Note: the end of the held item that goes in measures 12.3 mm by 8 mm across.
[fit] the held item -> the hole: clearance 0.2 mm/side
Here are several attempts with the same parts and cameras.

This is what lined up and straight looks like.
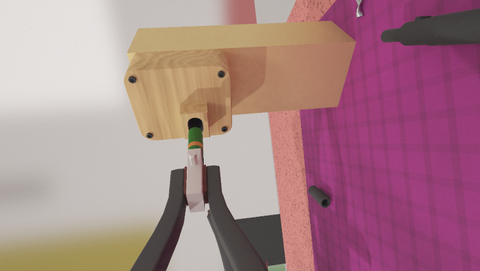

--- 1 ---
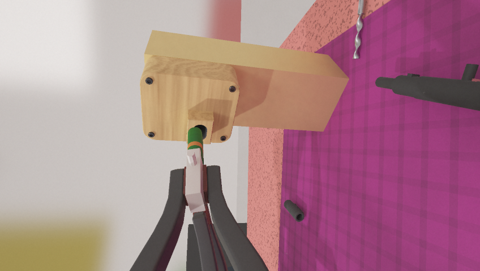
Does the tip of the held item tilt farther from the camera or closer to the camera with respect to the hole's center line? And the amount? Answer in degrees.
0.0 deg

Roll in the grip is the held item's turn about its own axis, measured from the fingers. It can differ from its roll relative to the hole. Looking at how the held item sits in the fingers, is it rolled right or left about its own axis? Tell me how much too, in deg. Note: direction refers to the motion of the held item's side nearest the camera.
3.0 deg left

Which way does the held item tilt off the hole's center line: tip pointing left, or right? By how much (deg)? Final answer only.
0.0 deg

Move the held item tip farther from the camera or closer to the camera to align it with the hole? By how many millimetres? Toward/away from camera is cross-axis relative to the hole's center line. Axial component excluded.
9.3 mm farther

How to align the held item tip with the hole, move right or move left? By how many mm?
2.6 mm right

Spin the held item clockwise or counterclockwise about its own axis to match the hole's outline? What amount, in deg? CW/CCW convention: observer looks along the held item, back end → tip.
13.8 deg clockwise

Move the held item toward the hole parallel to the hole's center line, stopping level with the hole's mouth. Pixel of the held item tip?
(195, 121)

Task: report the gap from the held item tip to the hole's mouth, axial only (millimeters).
13.0

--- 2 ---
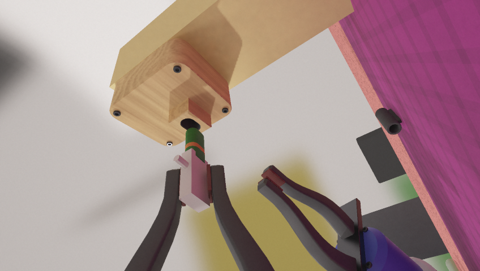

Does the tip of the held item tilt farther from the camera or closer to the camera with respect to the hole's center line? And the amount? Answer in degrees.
9.9 deg farther

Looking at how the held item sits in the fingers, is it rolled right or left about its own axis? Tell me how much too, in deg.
31.2 deg left

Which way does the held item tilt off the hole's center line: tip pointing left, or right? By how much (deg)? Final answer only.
1.0 deg right

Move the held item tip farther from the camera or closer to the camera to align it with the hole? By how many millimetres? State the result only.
0.6 mm closer

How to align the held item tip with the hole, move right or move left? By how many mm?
2.5 mm left

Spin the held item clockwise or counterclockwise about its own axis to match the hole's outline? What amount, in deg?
4.8 deg counterclockwise

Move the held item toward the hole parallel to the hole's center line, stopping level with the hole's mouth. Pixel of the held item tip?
(194, 126)

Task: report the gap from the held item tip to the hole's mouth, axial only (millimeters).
7.0

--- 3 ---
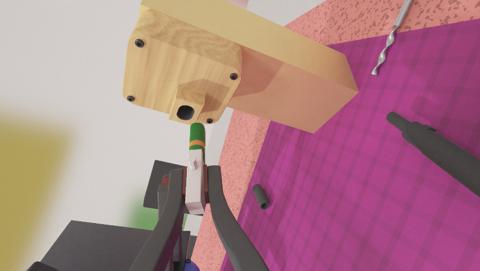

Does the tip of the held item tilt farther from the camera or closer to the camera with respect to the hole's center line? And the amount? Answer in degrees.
2.1 deg farther

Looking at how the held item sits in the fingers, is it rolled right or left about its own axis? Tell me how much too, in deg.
2.7 deg left

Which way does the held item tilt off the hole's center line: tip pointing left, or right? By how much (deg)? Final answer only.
4.5 deg left

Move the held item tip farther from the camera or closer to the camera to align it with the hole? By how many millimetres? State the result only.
2.6 mm closer

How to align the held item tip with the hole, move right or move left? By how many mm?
8.5 mm left

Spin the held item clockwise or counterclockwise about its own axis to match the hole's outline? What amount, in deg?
25.4 deg clockwise

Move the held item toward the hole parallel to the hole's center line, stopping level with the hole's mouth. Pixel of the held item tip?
(199, 118)

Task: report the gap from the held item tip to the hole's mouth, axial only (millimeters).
8.3
